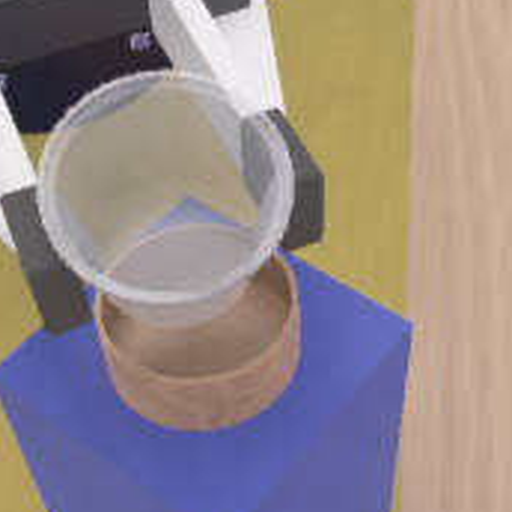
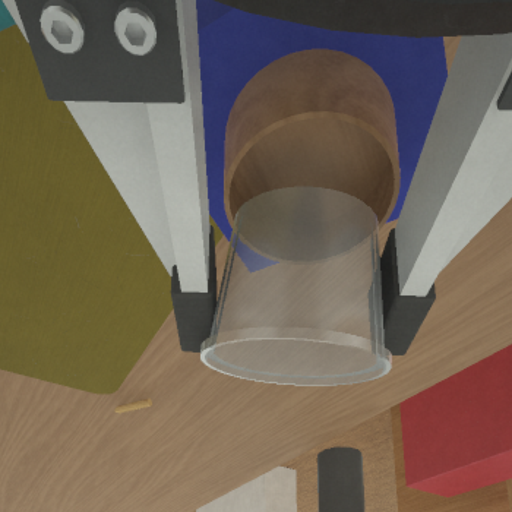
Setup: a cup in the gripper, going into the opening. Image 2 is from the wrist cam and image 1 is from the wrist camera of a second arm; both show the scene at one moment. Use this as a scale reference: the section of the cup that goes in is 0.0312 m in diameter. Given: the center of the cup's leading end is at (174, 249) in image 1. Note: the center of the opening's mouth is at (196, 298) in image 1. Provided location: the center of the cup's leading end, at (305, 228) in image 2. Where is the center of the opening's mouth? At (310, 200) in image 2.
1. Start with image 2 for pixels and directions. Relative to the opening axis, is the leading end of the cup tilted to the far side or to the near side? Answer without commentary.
Near side
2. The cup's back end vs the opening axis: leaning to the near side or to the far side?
Far side
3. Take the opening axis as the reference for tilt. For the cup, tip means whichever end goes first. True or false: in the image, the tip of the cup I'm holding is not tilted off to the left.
True
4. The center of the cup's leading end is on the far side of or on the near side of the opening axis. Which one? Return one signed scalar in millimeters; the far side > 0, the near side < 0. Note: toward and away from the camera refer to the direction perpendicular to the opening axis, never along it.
-4.1
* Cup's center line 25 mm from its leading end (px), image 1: (167, 194)
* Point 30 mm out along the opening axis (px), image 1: (181, 193)
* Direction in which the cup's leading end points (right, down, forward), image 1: [-0.05, 0.34, 0.94]
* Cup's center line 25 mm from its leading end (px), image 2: (295, 344)
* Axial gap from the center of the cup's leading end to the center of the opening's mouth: 11.7 mm
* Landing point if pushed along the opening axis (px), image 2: (304, 185)
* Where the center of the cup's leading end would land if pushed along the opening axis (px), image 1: (180, 288)
